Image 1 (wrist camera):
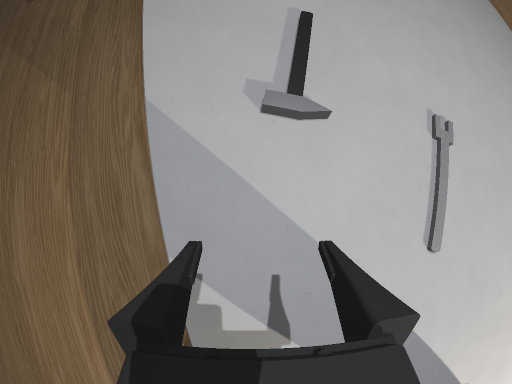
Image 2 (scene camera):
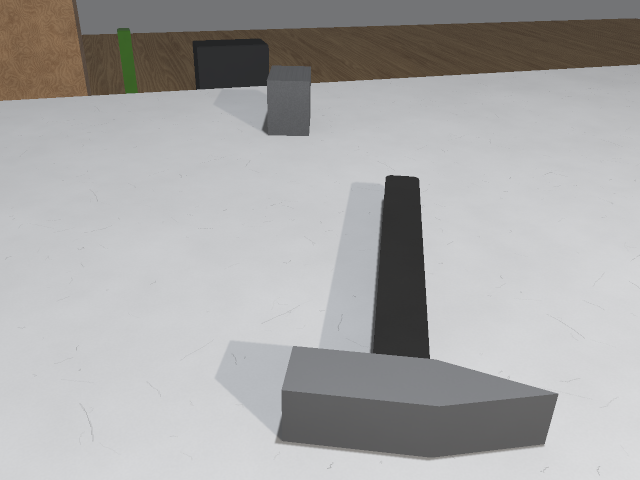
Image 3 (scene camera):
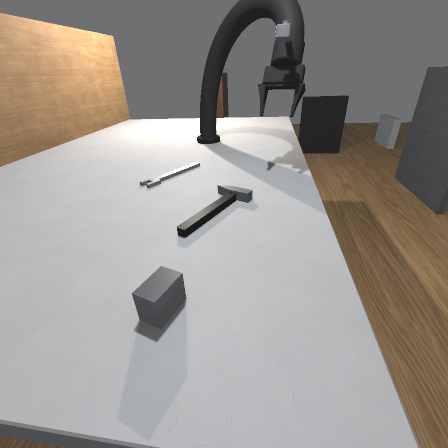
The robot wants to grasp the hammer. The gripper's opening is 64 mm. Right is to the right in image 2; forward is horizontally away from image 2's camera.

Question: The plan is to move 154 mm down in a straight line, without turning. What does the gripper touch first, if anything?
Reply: The table
